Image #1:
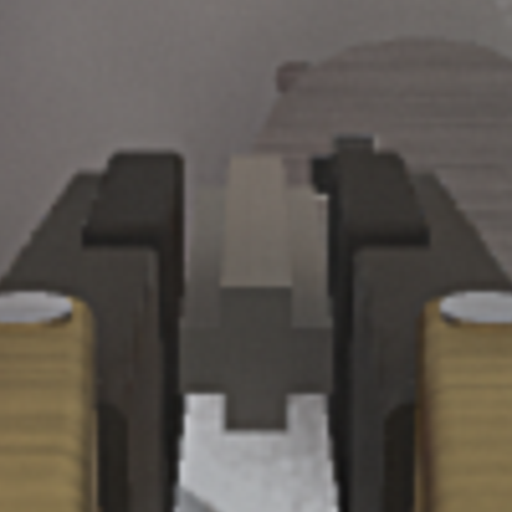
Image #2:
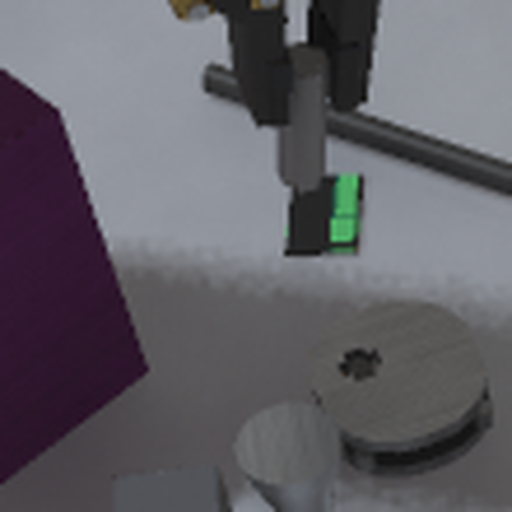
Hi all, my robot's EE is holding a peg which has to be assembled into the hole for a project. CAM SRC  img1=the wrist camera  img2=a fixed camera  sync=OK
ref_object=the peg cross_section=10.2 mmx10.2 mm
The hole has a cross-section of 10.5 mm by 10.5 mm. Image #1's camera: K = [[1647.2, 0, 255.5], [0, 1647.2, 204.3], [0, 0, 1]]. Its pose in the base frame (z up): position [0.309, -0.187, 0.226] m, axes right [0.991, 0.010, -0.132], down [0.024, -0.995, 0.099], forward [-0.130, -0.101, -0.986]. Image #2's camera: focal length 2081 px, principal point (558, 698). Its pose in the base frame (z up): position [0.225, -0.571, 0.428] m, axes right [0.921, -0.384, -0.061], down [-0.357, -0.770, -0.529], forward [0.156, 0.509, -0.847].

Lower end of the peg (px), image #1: (256, 213)
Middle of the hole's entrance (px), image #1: (352, 177)
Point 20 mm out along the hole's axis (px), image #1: (340, 191)
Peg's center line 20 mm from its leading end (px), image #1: (256, 280)
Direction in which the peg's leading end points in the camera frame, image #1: [0.00, -0.26, 0.97]
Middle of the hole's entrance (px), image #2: (359, 363)
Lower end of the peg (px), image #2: (301, 174)
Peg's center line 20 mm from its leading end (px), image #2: (302, 115)
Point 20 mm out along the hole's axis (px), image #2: (348, 310)
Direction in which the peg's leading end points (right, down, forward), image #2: [-0.12, 0.44, 0.89]
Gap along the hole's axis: 66.4 mm
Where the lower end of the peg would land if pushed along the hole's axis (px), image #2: (343, 361)
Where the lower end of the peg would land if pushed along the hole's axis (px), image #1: (324, 159)

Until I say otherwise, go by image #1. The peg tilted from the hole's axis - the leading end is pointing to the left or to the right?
Left

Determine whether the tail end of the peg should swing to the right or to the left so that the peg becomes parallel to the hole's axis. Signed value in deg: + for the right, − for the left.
-7

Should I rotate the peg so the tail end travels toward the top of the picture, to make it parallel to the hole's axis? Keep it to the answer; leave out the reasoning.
Yes

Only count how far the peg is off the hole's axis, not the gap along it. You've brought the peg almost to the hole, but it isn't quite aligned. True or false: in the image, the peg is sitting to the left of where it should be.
True

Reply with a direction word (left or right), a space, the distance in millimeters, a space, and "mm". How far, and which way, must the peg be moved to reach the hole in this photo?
right 3.7 mm

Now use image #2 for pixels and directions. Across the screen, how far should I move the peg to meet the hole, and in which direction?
4.1 mm to the right

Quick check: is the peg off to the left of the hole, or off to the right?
It's off to the left.
